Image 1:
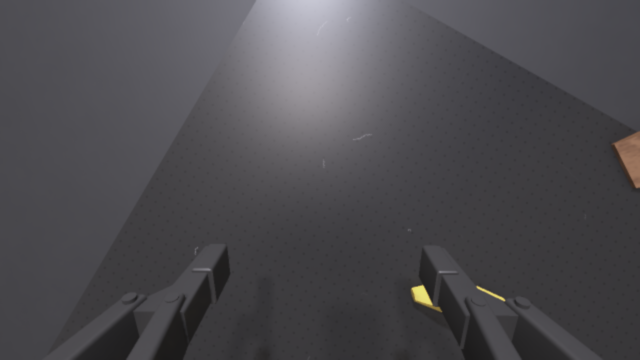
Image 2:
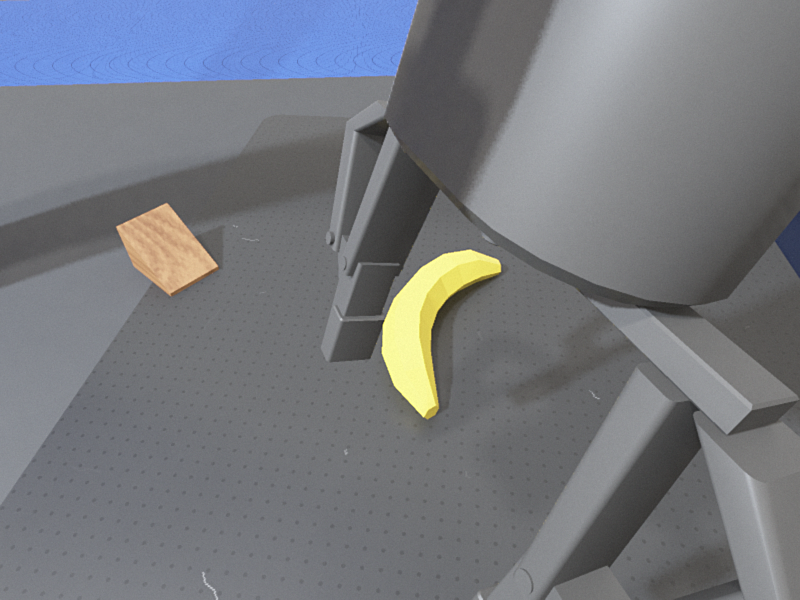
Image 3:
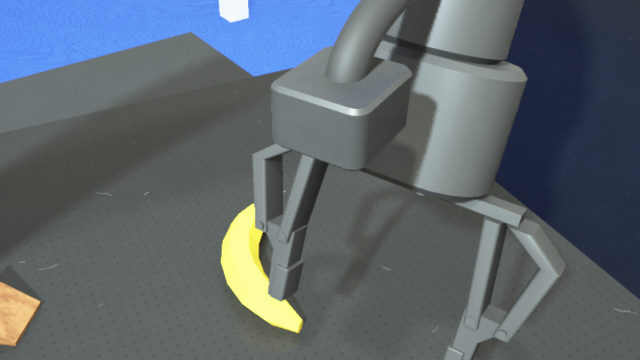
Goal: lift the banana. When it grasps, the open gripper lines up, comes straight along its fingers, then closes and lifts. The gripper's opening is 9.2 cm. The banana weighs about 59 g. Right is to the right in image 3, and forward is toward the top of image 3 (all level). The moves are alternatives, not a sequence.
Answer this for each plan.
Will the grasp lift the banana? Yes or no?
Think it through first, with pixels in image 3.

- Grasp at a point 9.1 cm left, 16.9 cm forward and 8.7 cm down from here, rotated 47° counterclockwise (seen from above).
Open fingertips: (178, 244) and (288, 226)
Their height above the table: 0.8 cm
Way in: clear.
The fingers overlap it by 1.8 cm from their tips.
Width at the pads: 3.5 cm
Once gripped, the pads press on it about 5° from head-on.
Weight: about 59 g
Center of mass: (251, 259)
The pads can hold that.
Answer: Yes

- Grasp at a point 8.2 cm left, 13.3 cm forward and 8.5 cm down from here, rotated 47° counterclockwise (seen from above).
Open fingertips: (181, 275) and (297, 254)
Their height above the table: 1.0 cm
Way in: clear.
The fingers overlap it by 1.9 cm from their tips.
Width at the pads: 3.0 cm
Once gripped, the pads press on it about 5° from head-on.
Weight: about 59 g
Center of mass: (251, 259)
The pads can hold that.
Answer: Yes

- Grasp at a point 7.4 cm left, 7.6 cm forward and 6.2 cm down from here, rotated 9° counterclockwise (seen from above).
Open fingertips: (184, 280) and (302, 321)
Their height above the table: 3.3 cm
Way in: clear.
Between the pads: nothing. They close 1.8 cm to the side of it.
Answer: No
